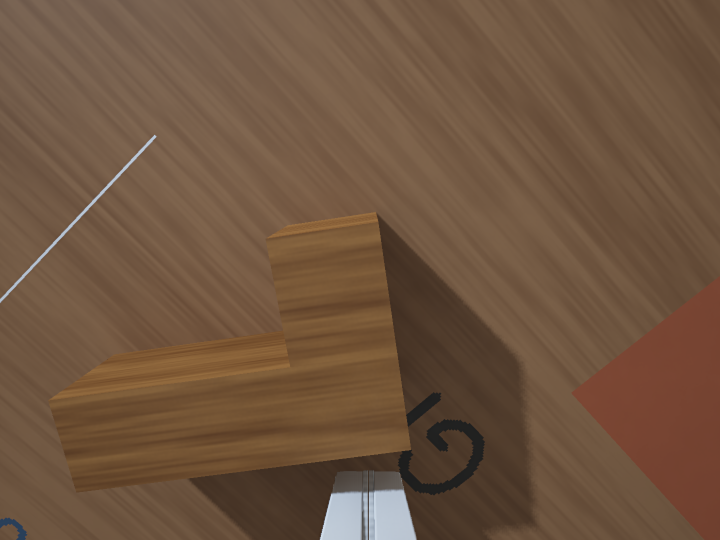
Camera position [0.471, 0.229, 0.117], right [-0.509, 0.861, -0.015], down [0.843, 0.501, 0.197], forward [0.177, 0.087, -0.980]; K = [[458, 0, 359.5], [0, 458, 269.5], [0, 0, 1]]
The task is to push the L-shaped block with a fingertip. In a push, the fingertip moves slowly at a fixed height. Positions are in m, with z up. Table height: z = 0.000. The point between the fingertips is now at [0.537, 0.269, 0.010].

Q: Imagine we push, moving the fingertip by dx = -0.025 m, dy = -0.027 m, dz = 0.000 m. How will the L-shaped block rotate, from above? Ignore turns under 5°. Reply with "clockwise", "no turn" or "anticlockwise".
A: anticlockwise
